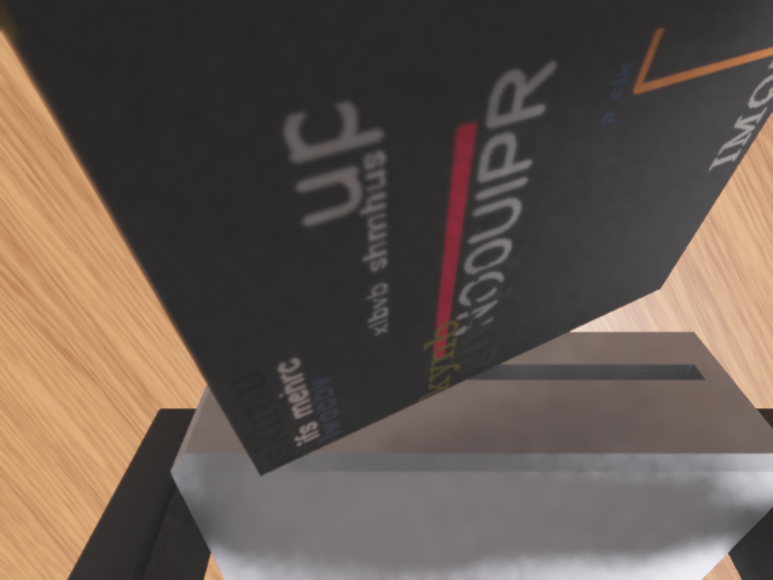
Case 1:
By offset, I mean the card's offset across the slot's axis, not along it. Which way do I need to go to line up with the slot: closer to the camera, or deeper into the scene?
Deeper into the scene.

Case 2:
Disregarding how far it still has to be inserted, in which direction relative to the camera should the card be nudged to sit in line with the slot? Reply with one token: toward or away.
away

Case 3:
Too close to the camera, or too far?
Too close.

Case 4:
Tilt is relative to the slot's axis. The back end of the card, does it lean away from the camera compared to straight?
No

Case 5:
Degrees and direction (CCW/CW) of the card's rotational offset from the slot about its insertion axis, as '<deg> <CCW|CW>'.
26 CCW

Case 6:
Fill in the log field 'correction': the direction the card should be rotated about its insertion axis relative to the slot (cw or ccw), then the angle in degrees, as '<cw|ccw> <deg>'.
cw 26

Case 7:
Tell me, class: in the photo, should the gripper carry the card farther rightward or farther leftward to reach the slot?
It should carry it farther leftward.

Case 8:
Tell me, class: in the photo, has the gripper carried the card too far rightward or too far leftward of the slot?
It has carried it too far rightward.

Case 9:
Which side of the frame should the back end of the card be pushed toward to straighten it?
Left

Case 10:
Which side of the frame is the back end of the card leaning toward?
Right
